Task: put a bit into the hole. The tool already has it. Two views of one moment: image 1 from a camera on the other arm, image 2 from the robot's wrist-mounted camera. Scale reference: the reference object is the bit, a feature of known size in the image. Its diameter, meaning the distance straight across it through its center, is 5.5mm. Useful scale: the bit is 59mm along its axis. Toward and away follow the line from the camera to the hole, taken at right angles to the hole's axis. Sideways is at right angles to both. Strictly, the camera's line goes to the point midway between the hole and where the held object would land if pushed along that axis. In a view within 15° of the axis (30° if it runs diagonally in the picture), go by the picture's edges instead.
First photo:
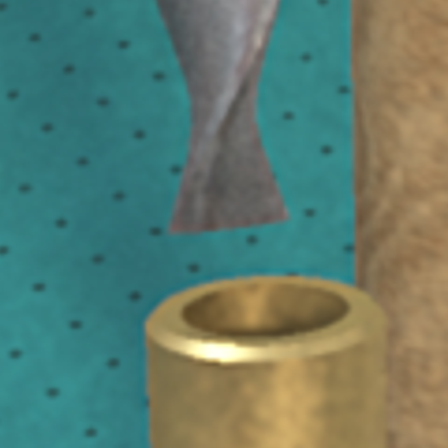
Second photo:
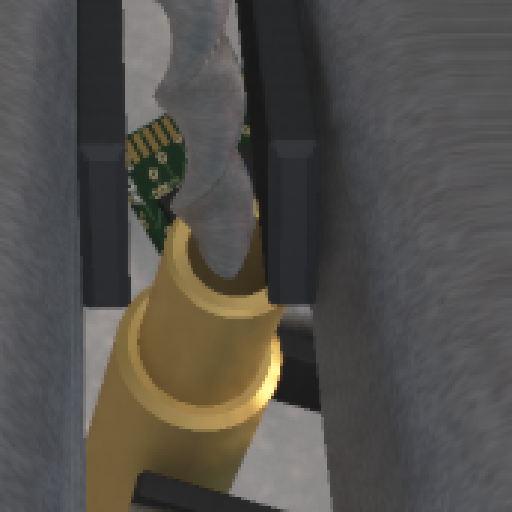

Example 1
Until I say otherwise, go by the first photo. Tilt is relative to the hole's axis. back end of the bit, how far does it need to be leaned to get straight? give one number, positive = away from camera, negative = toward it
-12°
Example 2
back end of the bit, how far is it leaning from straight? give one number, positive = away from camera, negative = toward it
+12°
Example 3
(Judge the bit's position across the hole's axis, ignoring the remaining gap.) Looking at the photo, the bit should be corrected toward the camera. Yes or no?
Yes
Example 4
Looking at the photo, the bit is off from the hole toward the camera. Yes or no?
No
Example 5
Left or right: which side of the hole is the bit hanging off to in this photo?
left
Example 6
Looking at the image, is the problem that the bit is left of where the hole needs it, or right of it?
It's left of it.
